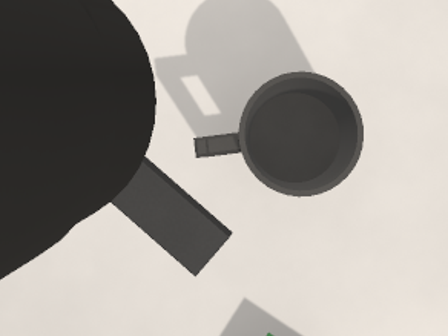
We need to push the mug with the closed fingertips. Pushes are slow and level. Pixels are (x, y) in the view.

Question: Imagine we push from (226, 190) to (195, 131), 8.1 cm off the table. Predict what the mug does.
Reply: It slides, and turns clockwise by about 20° (seen from above).

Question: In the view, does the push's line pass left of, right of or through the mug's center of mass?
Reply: Left of it

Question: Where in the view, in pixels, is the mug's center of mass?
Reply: (287, 137)

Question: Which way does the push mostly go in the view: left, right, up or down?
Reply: up
